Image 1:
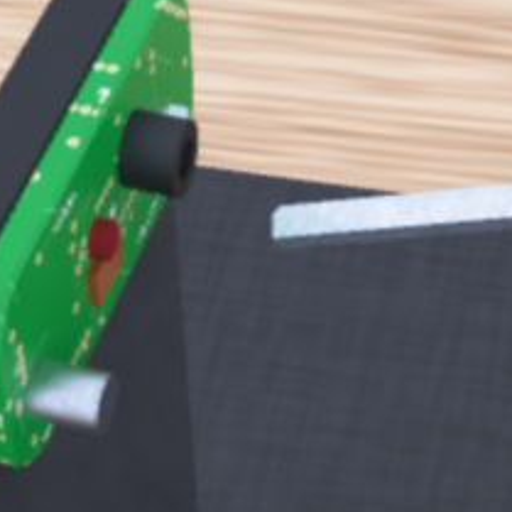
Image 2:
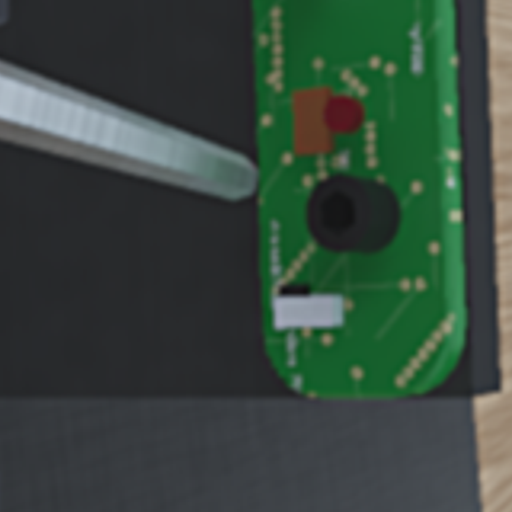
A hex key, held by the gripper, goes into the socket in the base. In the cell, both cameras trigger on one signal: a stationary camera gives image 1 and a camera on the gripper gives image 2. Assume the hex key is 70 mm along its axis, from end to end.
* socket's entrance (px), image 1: (186, 159)
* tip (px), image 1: (279, 227)
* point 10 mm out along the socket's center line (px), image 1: (266, 175)
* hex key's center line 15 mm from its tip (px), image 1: (393, 217)
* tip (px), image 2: (239, 178)
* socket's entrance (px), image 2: (337, 212)
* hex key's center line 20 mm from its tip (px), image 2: (170, 156)
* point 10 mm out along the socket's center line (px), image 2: (287, 207)
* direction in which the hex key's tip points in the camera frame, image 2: [0.08, 0.03, 1.00]
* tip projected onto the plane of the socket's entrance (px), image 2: (306, 187)
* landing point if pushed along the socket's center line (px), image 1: (178, 206)
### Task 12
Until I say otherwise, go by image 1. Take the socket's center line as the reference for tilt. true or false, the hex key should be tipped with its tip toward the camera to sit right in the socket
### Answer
true
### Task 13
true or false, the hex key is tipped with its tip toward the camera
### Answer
false
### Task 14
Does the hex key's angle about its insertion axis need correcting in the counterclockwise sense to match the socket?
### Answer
Yes.
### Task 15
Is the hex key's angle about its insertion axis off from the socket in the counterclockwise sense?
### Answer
No.
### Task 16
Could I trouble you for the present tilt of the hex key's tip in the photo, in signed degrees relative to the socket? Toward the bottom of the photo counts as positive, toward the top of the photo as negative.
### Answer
+15°
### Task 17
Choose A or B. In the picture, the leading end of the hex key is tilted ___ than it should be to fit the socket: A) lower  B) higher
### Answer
A
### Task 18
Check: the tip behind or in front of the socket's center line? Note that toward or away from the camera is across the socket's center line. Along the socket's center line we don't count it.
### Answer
behind
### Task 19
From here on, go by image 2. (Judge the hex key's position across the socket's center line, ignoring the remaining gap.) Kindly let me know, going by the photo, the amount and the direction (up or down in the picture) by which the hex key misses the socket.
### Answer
Up, 3 mm
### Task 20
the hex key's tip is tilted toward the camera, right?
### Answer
no
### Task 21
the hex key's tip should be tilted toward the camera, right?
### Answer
yes
